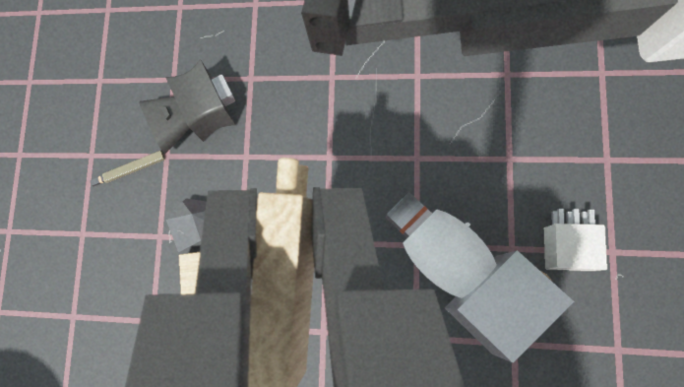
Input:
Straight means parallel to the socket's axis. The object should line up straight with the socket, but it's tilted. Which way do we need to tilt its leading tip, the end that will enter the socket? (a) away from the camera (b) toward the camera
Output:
a
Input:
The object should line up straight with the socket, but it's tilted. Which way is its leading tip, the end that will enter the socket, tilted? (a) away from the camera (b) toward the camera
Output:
b
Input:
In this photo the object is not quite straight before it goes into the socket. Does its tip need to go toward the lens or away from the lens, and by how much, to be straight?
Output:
Away from the lens, 3°
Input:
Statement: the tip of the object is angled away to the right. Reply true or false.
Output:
false
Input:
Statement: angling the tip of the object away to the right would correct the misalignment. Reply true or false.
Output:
true
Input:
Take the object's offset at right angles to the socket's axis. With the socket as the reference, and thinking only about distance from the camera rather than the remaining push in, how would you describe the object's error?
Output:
Further from the camera than the target
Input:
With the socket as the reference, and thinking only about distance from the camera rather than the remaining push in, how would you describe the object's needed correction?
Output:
Closer to the camera
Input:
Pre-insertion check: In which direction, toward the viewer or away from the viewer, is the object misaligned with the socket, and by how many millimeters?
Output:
Away from the viewer, 2.0 mm
